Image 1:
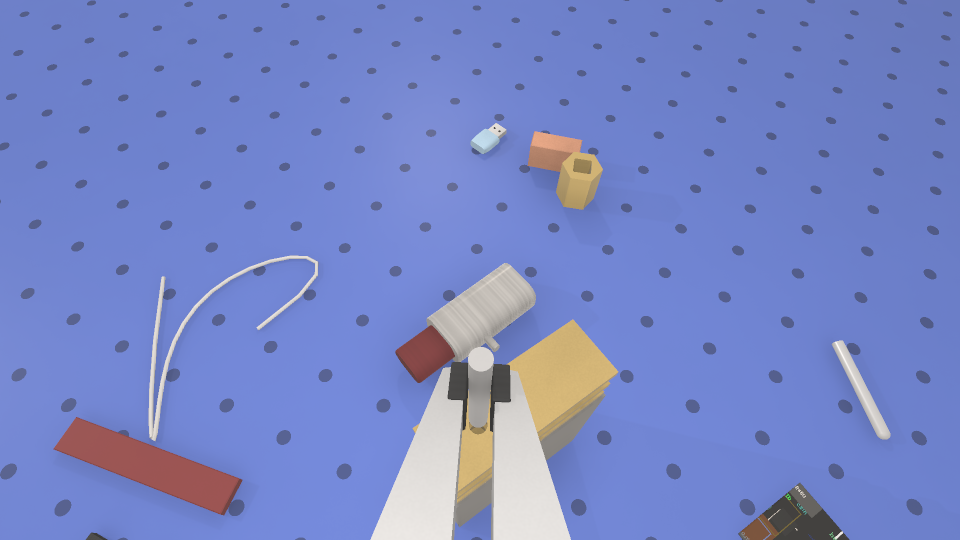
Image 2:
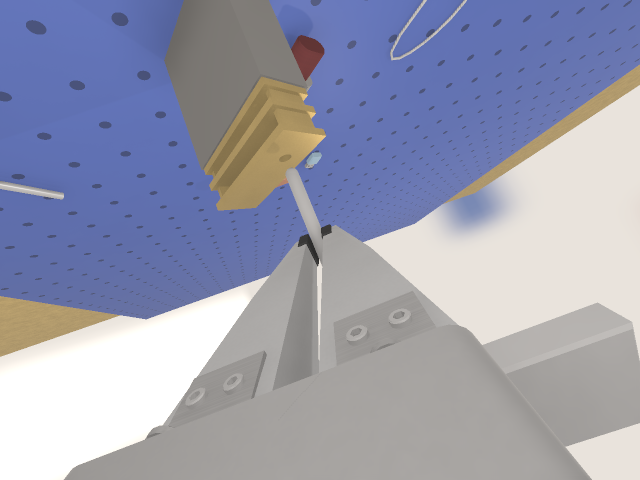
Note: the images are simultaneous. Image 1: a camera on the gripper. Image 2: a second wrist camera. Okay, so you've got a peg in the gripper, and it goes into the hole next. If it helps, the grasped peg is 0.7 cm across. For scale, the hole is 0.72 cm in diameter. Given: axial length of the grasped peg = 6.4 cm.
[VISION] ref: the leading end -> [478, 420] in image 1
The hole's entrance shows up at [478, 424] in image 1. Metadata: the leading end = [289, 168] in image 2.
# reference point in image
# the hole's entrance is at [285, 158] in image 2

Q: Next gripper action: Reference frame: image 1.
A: It's lined up and straight, so push it straight in.

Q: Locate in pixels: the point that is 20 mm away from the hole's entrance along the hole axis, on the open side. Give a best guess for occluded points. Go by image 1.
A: [478, 410]

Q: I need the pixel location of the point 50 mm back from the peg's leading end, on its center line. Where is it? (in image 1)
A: [480, 375]

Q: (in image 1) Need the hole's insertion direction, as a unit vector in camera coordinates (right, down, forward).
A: [-0.02, 0.51, 0.86]

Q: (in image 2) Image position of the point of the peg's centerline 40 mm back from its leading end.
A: [317, 235]

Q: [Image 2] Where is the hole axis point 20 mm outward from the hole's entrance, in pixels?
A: [298, 190]

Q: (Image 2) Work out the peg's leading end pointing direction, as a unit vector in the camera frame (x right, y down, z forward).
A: [-0.37, -0.91, 0.20]

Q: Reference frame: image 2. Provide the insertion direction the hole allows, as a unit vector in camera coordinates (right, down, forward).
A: [-0.37, -0.91, 0.20]

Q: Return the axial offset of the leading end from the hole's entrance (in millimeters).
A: 6.8 mm

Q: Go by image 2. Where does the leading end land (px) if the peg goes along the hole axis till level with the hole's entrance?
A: [285, 158]

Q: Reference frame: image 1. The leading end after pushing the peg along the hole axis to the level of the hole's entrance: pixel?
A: [477, 424]
